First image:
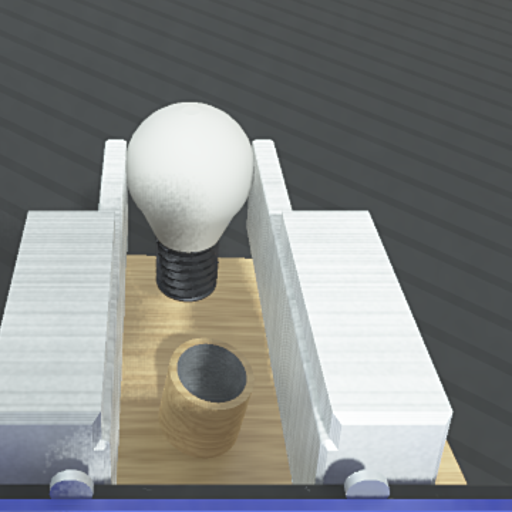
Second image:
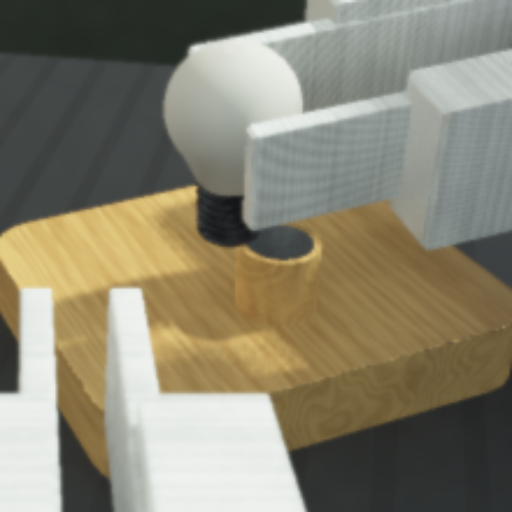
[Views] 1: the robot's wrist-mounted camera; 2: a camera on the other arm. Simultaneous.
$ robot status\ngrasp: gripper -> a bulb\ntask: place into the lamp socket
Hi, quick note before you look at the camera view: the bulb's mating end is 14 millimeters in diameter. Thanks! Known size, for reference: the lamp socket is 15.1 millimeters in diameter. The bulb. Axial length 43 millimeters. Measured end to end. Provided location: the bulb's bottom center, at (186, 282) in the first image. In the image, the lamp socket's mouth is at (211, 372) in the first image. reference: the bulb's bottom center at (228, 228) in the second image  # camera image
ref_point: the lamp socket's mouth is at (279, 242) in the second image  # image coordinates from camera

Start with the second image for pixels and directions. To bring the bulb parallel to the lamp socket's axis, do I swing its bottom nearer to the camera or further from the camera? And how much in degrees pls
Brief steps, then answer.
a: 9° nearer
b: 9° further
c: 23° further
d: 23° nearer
If it were straight, the bulb would be seen about 59° from end-on
It's seen about 50° from end-on
Its back end leans 59 - 50 = 9° nearer to the camera, so its bottom points further from the camera
So: a
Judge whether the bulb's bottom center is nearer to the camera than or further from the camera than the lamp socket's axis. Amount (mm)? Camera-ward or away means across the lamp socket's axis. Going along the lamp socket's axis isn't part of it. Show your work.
The second image: bottom at (228, 228), lamp socket at (279, 242)
The first image: bottom at (186, 282), lamp socket at (211, 372)
Let g be the gap along the axis, d the offset away from the second image's camera, and s the offset to the right in the second image
s ≈ -11.0 mm
In the second image it looks 2.1 mm out along the axis: 0.86 g + 0.52 d + 0.01 s = 2.1
In the first image it looks -10.4 mm across the axis (right is positive): 0.99 d - 0.17 s = -10.4
Solving: g = 10.1 mm, d = -12.4 mm
So: Nearer, 12.4 mm
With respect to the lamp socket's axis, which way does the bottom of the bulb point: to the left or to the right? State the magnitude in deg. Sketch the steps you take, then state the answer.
Bottom at (228, 228)
30 mm back along its center line: (232, 109)
If it were straight, that would be at (235, 97)
The difference has a component of 1.5 px to the left
At about 5.17 px/mm, that's 1.5 / 5.17 = 0.3 mm
Its back end leans asin(0.3 / 30) = 1° that way, so its bottom points to the right
So: Right, 1°
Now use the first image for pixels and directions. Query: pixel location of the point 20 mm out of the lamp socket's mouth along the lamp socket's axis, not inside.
(229, 305)
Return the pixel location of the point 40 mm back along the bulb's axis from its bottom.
(190, 125)
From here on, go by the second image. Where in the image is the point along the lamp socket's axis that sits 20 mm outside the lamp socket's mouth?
(285, 162)
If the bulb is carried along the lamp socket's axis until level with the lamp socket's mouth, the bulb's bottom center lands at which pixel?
(226, 268)
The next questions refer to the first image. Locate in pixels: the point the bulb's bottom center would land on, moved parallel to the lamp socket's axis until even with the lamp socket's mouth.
(179, 314)
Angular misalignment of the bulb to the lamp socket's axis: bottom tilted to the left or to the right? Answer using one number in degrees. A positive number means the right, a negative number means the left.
9
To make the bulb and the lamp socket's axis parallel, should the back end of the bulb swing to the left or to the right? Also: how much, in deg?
Right, 9°
